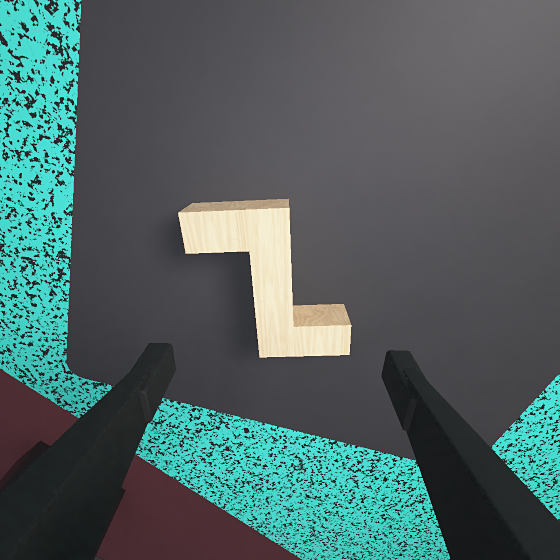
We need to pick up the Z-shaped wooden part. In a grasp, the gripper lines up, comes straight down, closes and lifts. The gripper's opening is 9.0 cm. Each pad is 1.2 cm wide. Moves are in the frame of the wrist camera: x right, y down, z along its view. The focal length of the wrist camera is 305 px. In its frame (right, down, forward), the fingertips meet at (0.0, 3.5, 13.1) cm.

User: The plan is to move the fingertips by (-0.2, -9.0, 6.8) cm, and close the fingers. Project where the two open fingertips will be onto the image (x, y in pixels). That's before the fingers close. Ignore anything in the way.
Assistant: (207, 193) and (344, 197)

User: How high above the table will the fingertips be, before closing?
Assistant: 1.7 cm

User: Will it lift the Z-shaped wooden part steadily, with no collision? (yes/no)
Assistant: no
